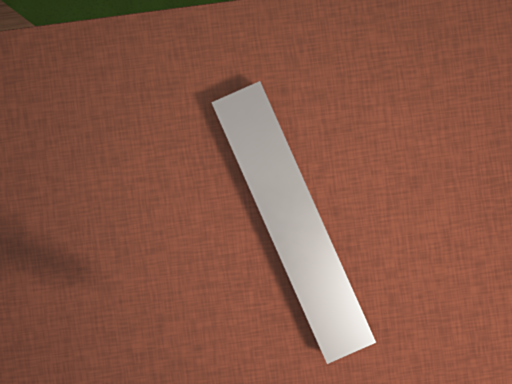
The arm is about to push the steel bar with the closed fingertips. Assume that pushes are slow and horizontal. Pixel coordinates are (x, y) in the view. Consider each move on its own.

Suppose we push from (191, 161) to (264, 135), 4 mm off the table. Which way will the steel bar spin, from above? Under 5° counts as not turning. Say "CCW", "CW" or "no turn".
CW

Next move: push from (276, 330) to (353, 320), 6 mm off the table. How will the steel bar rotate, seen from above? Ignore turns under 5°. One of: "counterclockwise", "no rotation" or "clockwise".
counterclockwise

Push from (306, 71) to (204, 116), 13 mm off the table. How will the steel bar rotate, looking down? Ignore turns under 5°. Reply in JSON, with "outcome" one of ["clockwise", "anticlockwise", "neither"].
{"outcome": "anticlockwise"}

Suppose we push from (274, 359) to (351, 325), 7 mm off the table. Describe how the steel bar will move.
It slides, and turns counterclockwise by about 15° (seen from above).

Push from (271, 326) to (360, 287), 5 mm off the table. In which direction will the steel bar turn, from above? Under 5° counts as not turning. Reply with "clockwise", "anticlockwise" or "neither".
anticlockwise
